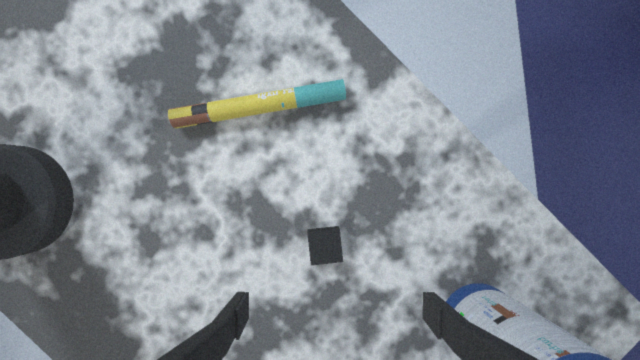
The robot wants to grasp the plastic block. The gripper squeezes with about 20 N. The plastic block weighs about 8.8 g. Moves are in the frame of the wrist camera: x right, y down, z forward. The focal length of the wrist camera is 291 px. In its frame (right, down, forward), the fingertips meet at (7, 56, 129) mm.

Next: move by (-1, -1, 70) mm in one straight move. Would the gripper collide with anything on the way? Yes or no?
No
